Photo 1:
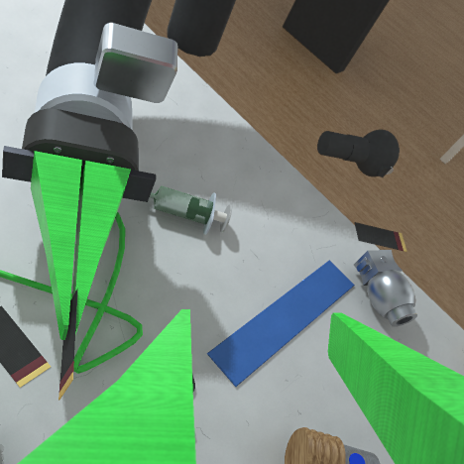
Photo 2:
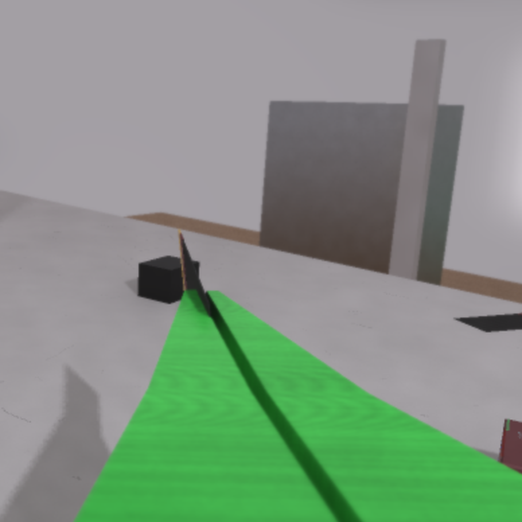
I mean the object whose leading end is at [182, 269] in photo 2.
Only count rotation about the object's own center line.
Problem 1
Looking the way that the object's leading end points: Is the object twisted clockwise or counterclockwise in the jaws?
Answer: Counterclockwise
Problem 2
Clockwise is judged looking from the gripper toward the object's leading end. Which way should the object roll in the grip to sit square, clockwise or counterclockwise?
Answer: Clockwise
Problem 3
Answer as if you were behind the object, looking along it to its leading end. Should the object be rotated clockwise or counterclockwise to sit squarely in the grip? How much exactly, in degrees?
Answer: Clockwise, 9°
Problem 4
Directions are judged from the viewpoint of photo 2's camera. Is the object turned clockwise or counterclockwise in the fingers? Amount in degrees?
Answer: Counterclockwise, 9°
